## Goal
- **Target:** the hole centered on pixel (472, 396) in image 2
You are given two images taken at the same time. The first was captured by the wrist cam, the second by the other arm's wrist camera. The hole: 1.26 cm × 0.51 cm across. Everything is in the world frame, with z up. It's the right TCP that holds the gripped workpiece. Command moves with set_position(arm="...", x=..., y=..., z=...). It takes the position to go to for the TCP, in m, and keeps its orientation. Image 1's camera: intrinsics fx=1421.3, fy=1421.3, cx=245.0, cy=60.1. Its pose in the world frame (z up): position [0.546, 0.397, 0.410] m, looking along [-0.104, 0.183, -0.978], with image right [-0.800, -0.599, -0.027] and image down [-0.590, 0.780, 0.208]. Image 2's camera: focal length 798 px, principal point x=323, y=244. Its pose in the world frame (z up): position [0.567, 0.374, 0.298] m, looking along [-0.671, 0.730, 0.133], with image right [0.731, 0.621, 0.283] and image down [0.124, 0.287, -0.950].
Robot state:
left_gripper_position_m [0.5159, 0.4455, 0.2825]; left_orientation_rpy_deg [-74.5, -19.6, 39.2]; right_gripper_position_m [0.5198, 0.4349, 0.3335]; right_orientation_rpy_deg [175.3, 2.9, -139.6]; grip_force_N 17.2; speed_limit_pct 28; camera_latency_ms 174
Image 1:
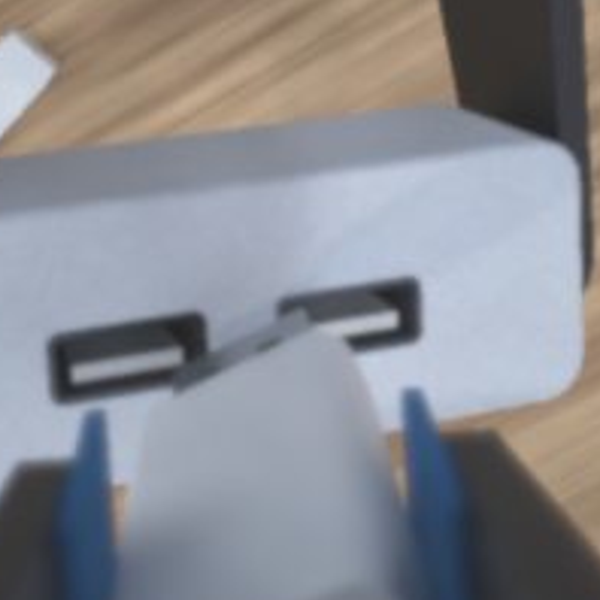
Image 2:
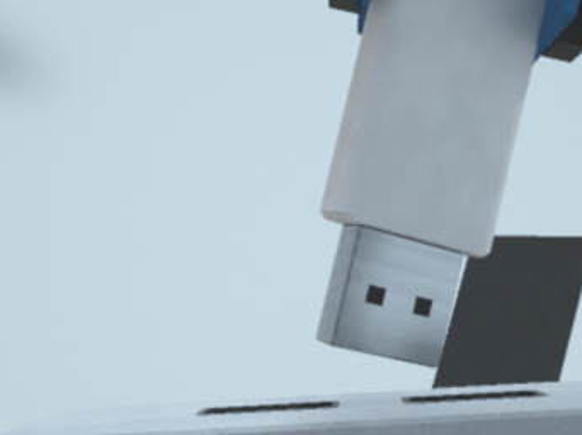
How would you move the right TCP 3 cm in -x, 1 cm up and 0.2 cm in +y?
set_position(arm="right", x=0.4898, y=0.4369, z=0.3435)
